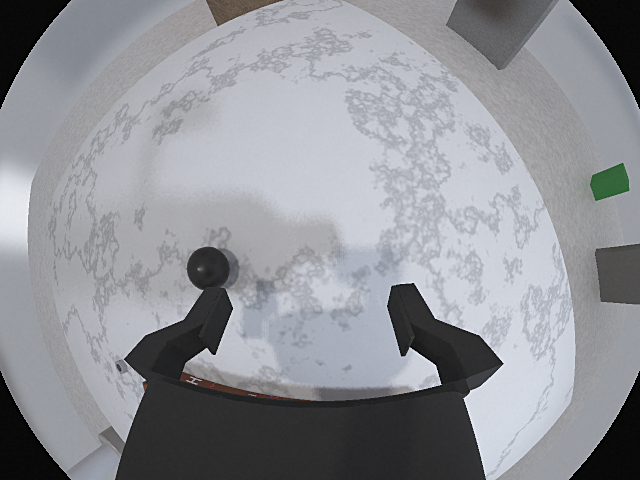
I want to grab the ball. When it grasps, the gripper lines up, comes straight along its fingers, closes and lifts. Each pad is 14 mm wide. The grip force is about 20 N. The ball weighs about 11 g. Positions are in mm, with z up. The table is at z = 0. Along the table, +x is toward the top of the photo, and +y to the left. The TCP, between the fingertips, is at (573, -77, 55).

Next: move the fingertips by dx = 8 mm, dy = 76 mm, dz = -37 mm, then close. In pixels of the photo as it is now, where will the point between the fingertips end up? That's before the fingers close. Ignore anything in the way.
(206, 273)

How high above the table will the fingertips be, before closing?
19 mm

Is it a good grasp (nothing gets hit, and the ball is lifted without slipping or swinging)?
Yes

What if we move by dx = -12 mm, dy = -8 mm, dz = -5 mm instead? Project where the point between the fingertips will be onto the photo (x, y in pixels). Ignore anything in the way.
(323, 320)

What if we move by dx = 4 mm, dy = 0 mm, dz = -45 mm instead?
(312, 282)

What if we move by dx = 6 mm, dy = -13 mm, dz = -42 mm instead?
(332, 280)

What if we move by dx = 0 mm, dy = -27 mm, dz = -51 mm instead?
(351, 286)
